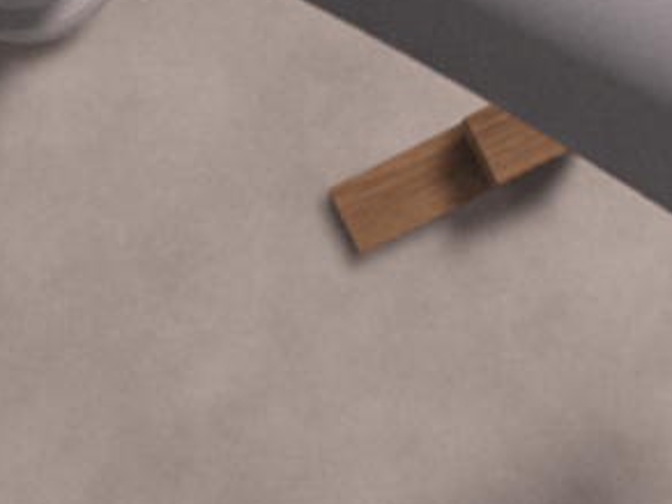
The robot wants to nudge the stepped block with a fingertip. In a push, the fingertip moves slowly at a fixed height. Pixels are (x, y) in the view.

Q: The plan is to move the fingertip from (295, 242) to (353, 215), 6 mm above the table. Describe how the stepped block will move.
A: It slides along with almost no turn.
